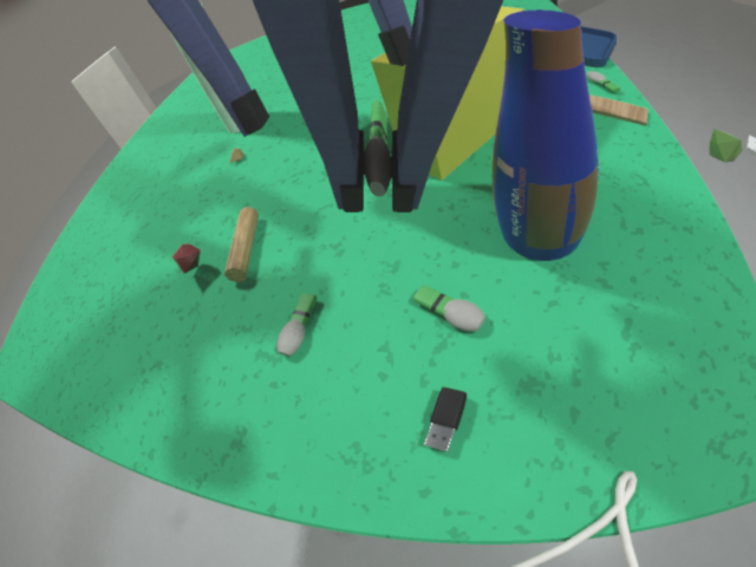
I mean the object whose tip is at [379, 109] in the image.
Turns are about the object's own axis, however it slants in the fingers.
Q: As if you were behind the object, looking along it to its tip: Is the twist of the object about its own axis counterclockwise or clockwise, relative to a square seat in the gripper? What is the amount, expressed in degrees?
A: 15 degrees counterclockwise

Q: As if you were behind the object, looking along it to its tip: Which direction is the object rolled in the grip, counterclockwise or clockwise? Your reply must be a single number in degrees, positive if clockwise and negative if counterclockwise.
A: -15

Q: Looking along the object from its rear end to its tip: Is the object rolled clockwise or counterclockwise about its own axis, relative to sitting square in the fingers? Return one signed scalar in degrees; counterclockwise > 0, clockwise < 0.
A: 15
